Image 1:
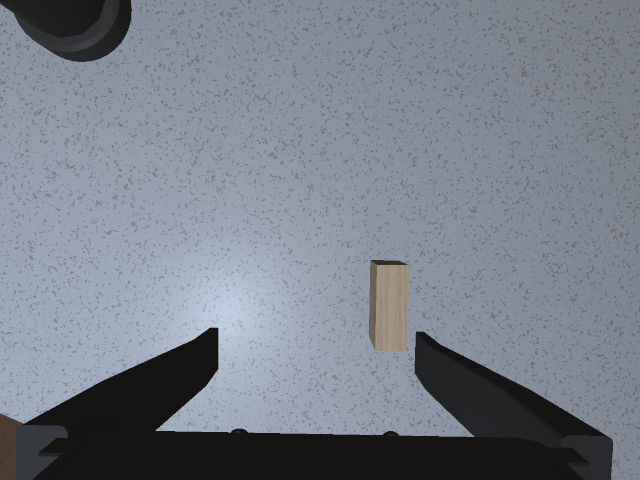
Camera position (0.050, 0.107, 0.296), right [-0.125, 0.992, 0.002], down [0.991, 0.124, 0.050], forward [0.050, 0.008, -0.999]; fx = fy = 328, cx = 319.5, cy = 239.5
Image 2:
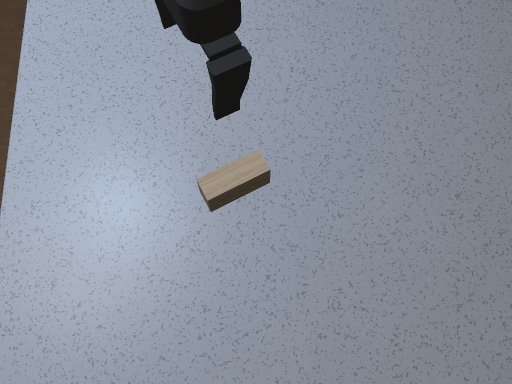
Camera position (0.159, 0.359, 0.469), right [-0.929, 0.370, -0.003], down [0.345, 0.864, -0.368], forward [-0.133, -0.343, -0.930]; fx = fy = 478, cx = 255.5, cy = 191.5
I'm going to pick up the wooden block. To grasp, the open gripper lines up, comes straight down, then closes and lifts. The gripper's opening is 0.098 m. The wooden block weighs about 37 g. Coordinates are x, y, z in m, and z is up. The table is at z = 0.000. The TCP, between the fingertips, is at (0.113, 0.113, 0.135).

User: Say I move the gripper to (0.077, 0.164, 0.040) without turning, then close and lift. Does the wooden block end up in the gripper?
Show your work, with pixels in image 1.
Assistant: Open fingertips: (325, 265) and (450, 268)
Their height above the table: 0.040 m
Way in: clear.
Between the pads: nothing. They close 0.005 m short of it.
Answer: No

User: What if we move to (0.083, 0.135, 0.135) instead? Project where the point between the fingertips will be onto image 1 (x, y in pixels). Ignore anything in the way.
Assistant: (368, 297)

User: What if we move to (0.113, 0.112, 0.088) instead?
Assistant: (314, 321)

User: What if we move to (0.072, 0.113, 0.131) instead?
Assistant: (327, 268)

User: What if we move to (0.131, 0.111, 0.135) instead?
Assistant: (307, 384)

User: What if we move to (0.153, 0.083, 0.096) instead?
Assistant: (260, 383)

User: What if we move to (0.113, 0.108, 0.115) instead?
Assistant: (308, 335)

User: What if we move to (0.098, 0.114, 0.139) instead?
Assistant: (322, 323)

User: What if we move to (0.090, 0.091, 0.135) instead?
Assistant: (277, 300)
